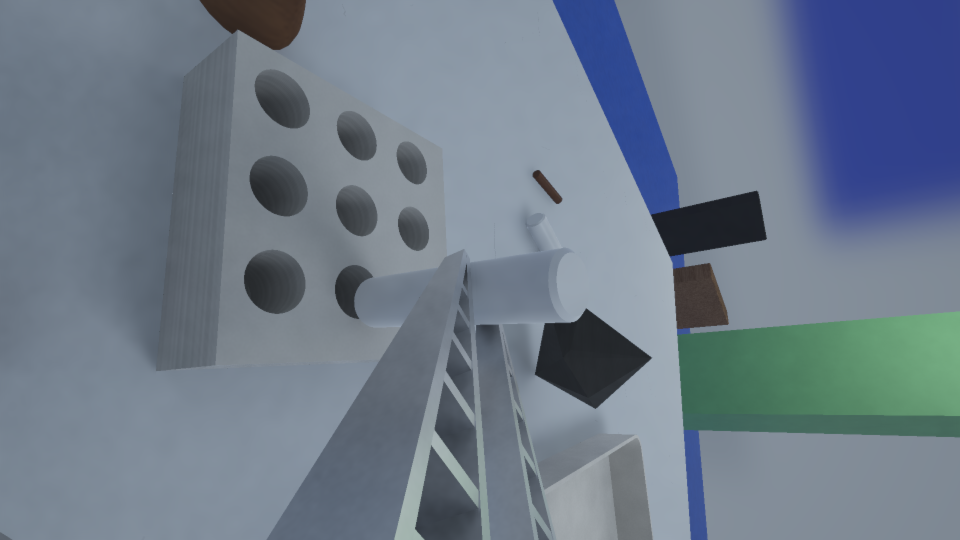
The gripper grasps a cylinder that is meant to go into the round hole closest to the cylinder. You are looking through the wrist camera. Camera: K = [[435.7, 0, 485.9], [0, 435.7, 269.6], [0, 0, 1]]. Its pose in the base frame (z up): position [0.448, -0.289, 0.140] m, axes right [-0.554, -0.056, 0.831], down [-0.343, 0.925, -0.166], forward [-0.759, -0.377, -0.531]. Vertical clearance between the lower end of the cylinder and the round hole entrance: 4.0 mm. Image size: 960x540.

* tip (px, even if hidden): (374, 302)
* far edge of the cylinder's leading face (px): (391, 299)
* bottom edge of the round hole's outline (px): (362, 318)
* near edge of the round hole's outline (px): (335, 295)
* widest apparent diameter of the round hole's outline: 54 px
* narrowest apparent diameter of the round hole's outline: 42 px
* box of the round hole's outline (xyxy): [335, 265, 378, 318]
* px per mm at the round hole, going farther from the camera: 2.5
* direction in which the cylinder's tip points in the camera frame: [-0.75, 0.10, 0.65]
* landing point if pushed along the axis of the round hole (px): (365, 304)

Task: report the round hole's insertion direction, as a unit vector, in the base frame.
[0.00, 0.00, -1.00]

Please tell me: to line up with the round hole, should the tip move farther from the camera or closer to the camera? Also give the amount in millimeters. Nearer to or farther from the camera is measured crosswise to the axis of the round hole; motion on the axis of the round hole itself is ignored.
closer, 2.2 mm

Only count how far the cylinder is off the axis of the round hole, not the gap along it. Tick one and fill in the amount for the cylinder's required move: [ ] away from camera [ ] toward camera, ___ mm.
Toward camera, 2.2 mm

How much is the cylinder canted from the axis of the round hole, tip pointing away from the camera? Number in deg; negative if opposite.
8.8

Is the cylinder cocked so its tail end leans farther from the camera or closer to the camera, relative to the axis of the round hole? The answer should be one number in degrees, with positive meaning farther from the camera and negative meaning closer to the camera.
-8.8

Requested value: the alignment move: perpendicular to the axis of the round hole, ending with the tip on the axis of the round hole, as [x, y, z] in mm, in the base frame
[3.8, -3.0, 0.0]

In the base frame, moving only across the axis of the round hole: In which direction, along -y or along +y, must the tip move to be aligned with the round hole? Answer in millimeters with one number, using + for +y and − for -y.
-3.0
